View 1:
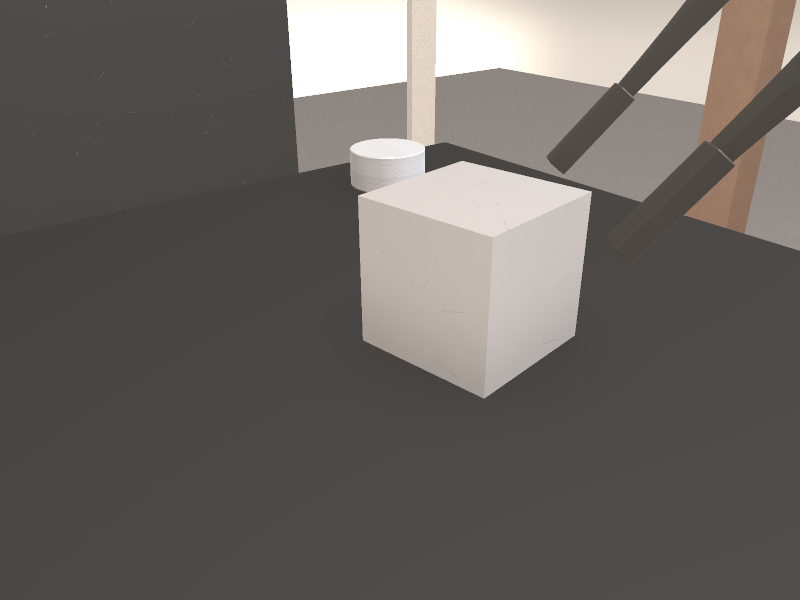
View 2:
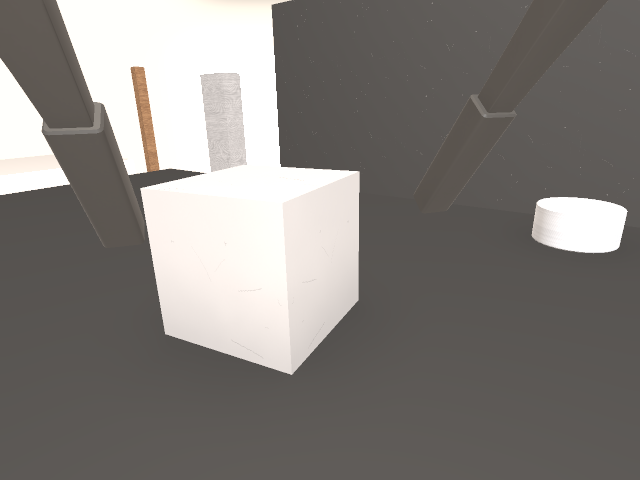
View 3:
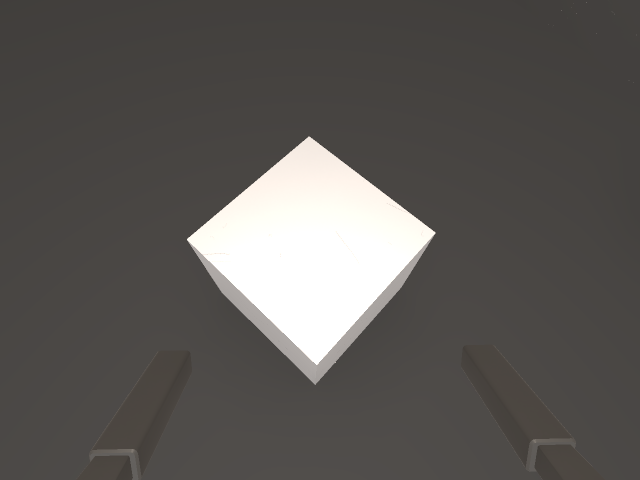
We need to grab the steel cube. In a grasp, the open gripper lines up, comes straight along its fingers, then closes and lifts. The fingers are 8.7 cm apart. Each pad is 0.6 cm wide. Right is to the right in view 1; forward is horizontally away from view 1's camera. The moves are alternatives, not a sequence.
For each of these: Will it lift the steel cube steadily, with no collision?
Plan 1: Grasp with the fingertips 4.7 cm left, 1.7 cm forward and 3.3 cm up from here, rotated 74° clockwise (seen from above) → No
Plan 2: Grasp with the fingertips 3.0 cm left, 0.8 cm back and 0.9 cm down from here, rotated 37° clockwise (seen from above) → No
